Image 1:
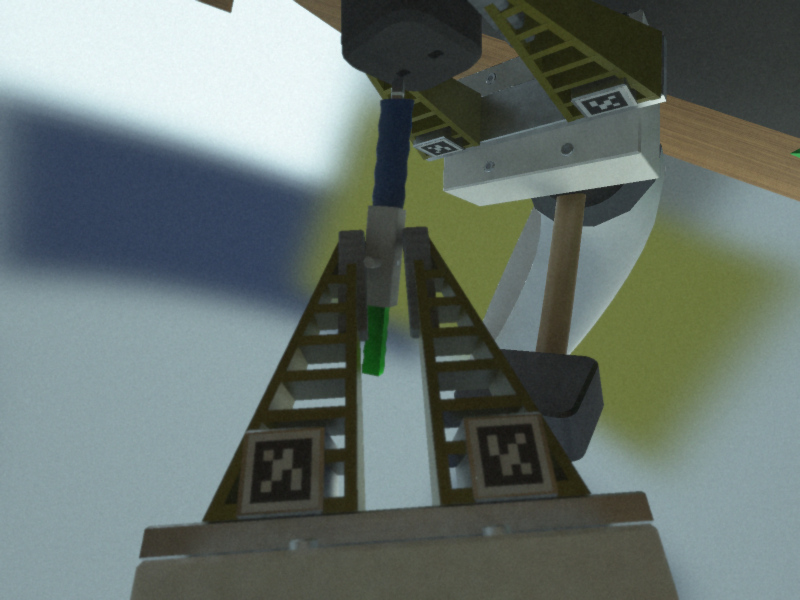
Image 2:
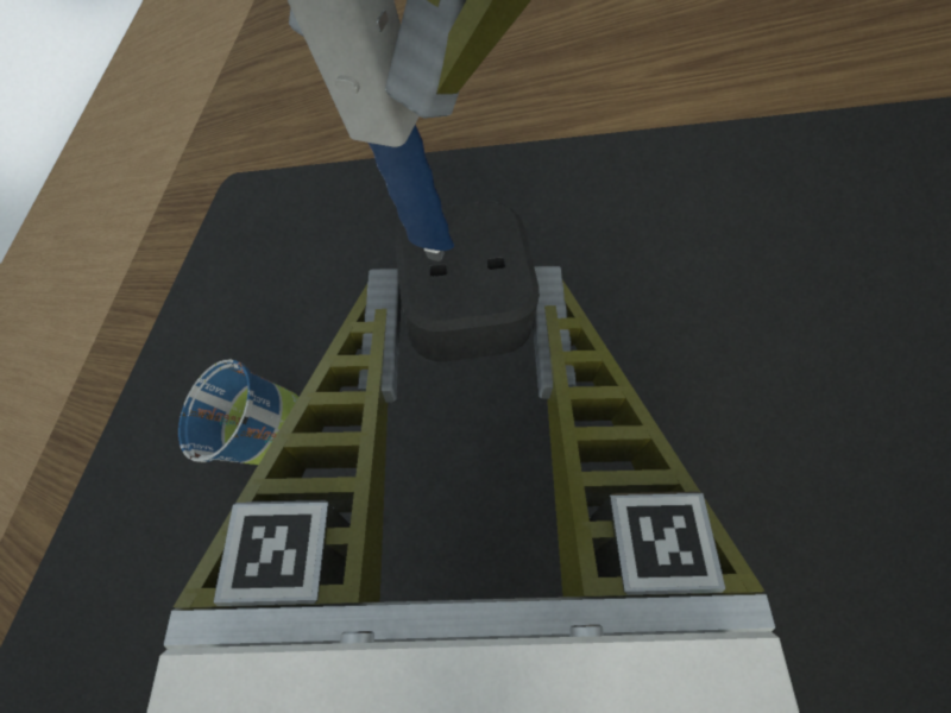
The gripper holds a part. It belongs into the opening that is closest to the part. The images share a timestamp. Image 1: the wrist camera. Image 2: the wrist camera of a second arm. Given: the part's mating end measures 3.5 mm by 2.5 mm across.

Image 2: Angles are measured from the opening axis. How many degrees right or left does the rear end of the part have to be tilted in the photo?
9° right.

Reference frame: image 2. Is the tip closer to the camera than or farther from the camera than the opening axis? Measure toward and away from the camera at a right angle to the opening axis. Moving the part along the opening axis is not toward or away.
Farther

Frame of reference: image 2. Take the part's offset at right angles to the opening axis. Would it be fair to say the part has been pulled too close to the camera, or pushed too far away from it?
pushed

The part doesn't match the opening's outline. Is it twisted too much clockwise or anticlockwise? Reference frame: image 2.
clockwise

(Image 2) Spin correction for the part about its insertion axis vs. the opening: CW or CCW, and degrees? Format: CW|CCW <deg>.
CCW 29

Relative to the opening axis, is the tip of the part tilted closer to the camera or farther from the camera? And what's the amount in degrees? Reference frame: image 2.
Farther, 1°

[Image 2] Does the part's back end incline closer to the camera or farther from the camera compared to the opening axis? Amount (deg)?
Closer, 1°

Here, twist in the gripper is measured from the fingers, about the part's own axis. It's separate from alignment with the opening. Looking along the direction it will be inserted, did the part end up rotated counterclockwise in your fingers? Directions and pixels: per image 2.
Yes

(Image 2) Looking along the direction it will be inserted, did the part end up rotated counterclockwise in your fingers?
Yes
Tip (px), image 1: (399, 79)
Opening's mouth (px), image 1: (403, 73)
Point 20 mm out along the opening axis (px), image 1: (403, 140)
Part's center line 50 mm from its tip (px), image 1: (383, 249)
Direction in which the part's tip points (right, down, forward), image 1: [0.09, -0.99, -0.12]
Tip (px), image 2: (436, 257)
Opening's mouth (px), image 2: (438, 270)
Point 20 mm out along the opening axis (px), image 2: (432, 208)
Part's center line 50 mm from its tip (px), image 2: (358, 44)
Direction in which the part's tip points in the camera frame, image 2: [0.14, 0.40, 0.90]
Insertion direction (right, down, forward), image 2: [-0.01, 0.43, 0.90]
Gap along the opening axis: 2.3 mm
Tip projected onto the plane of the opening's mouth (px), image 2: (437, 263)
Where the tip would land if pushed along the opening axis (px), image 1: (398, 71)
